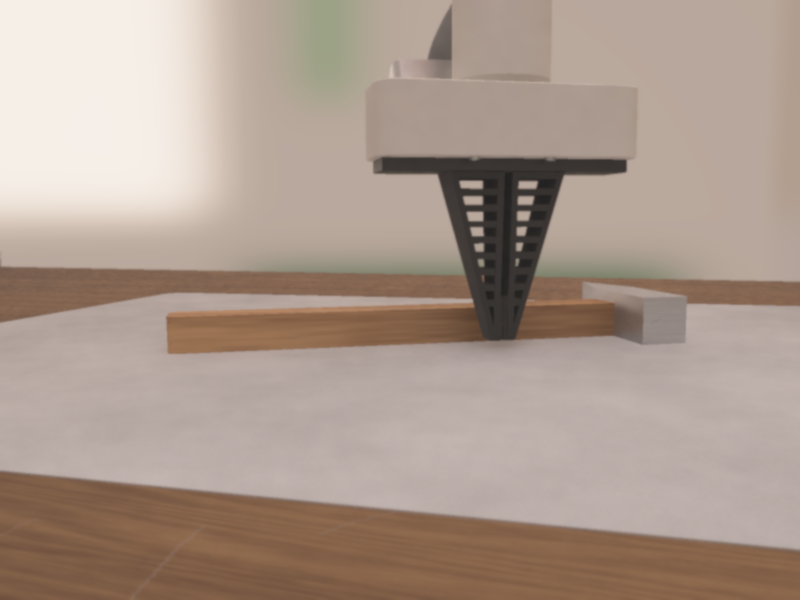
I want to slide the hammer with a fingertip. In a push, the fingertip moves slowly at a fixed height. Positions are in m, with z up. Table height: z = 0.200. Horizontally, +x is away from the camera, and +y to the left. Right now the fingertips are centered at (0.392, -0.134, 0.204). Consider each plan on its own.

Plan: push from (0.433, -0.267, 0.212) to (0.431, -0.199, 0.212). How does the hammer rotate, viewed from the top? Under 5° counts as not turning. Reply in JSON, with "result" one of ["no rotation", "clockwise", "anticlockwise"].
{"result": "no rotation"}

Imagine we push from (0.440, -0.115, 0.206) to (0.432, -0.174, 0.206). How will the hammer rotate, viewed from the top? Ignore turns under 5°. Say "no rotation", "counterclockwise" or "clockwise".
counterclockwise

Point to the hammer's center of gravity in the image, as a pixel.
(596, 313)

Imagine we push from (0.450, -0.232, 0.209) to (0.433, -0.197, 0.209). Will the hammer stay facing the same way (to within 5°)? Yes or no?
Yes

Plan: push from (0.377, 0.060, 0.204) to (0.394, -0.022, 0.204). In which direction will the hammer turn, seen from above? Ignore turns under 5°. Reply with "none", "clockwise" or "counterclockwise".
none

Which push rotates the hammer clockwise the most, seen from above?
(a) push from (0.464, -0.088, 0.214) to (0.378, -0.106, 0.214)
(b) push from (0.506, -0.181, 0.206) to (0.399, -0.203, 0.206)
(b)
